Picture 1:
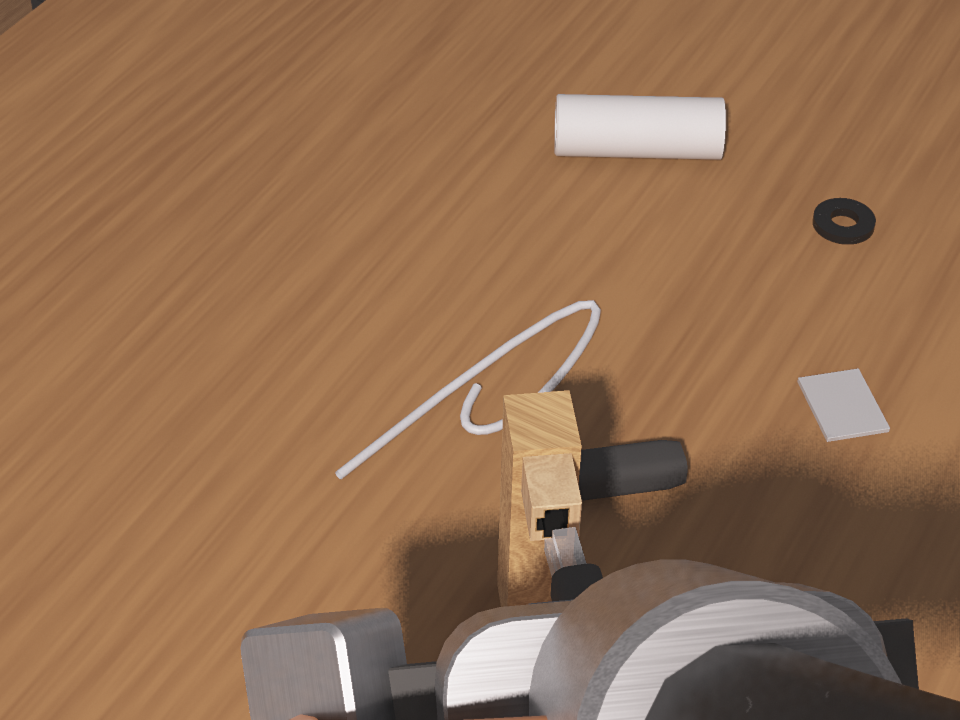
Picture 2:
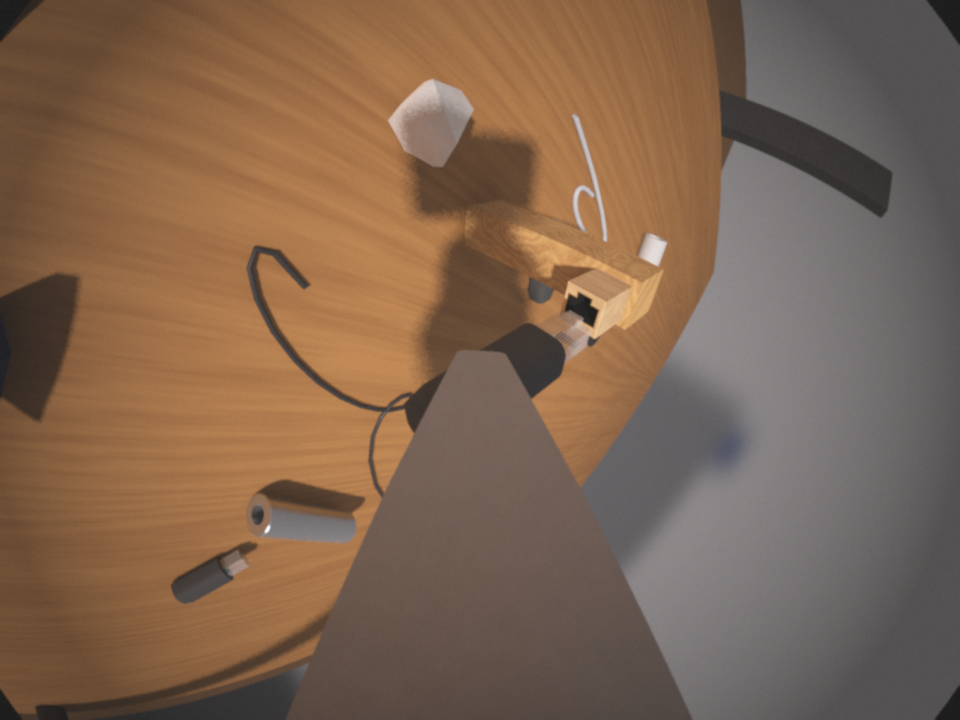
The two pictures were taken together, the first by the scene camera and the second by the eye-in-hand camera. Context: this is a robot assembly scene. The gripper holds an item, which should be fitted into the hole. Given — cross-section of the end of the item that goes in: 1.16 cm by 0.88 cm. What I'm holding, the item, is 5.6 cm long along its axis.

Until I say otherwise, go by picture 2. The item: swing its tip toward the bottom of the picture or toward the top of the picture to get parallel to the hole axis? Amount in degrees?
Down, 2°
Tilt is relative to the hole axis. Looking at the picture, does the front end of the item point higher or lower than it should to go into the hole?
higher
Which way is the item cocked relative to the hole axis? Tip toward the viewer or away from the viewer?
Toward
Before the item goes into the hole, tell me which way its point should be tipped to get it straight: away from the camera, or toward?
Away
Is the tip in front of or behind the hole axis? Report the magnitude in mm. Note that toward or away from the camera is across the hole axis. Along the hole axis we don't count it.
In front, 2.3 mm
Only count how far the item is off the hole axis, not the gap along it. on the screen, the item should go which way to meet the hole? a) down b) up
b
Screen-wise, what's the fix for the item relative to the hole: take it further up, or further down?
Take it further up on the screen.
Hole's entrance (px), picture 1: [555, 522]
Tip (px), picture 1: [563, 541]
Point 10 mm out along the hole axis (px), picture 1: [561, 549]
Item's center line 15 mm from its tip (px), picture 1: [575, 581]
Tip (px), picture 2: [573, 328]
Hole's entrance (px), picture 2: [581, 310]
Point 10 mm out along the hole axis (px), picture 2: [564, 320]
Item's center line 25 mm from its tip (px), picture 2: [518, 366]
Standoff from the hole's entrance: 10.6 mm
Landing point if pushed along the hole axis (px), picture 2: [591, 317]
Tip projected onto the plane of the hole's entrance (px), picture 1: [557, 513]
